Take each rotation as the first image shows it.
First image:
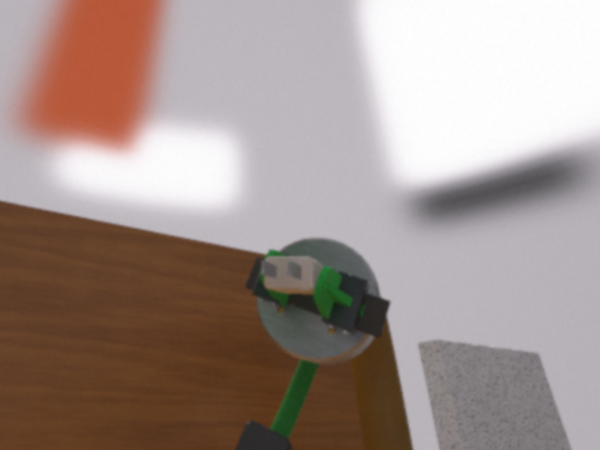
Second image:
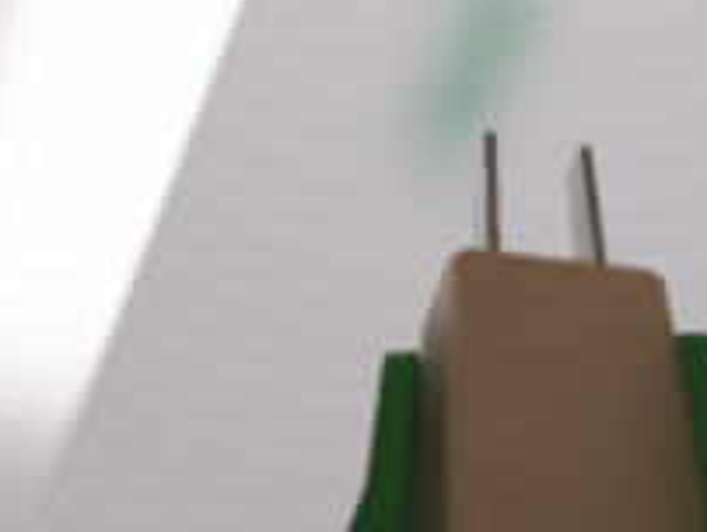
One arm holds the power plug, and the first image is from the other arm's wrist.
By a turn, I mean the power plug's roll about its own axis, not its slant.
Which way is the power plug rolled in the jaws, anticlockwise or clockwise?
anticlockwise

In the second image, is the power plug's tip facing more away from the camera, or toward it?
away

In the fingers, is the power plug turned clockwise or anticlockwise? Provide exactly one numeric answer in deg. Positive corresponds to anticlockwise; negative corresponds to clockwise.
+17
